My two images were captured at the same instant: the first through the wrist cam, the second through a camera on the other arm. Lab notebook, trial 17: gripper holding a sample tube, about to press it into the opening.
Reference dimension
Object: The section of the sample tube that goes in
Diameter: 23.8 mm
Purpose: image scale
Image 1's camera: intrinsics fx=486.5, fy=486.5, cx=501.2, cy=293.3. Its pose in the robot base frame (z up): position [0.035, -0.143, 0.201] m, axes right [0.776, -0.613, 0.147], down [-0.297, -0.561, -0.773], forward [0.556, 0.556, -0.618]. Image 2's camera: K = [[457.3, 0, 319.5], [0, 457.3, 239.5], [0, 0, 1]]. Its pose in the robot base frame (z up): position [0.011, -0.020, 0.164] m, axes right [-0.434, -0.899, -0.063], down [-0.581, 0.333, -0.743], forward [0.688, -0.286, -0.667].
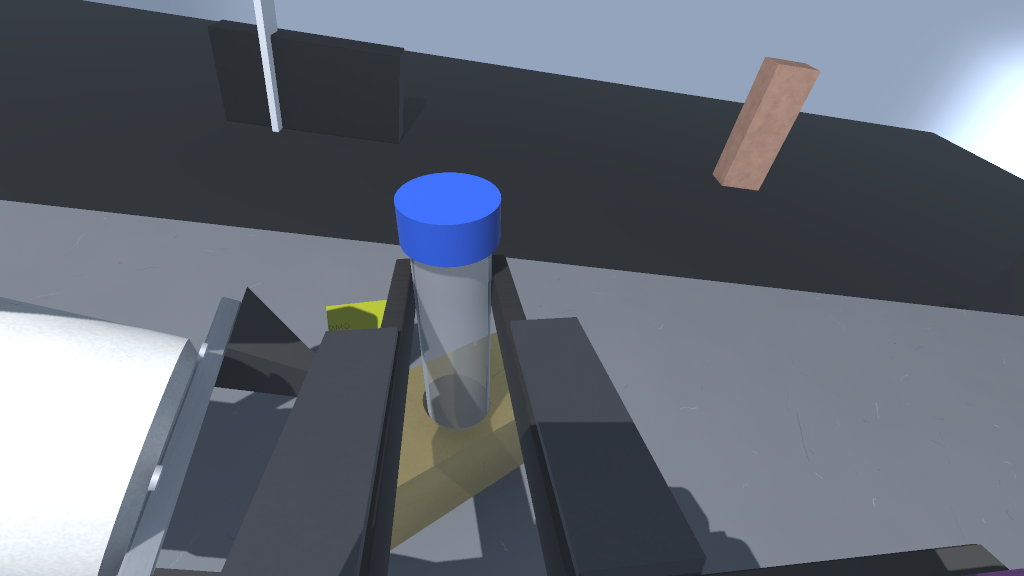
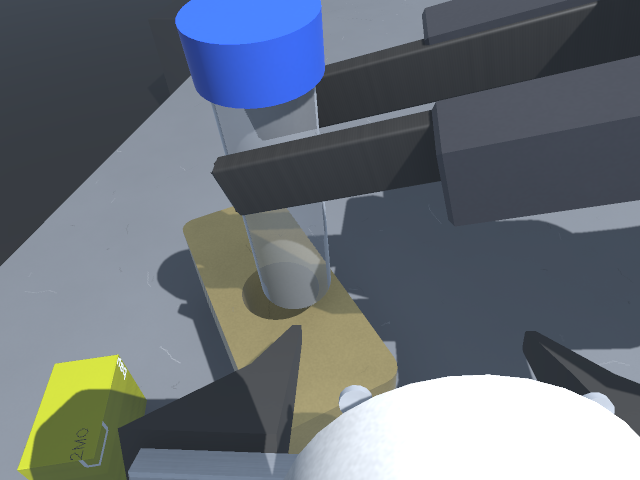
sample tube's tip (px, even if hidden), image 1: (458, 405)
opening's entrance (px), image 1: (456, 399)
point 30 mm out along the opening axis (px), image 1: (464, 347)
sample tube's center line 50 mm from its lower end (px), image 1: (453, 309)
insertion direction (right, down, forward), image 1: [-0.15, 0.77, 0.62]
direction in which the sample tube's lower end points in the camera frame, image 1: [-0.03, 0.77, 0.64]
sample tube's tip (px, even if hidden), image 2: (296, 281)
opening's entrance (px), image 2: (280, 289)
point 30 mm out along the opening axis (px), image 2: (268, 223)
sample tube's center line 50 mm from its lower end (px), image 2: (276, 169)
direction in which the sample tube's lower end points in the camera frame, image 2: [0.07, 0.65, 0.75]
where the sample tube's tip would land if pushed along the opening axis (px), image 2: (297, 289)
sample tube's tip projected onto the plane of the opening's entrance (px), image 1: (457, 412)
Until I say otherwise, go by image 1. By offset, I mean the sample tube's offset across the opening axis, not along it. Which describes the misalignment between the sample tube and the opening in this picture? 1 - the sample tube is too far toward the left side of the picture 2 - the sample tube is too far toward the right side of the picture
2
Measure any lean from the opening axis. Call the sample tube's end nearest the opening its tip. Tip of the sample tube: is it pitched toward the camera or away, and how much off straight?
Away, 2°
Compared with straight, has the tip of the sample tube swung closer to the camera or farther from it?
farther
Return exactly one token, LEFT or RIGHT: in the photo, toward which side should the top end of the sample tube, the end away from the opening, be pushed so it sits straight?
RIGHT
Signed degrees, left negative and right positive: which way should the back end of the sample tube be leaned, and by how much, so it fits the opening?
+7°
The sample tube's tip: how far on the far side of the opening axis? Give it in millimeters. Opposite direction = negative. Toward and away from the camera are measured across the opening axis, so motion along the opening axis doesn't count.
-6
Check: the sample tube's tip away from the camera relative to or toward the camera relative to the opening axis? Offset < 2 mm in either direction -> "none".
toward
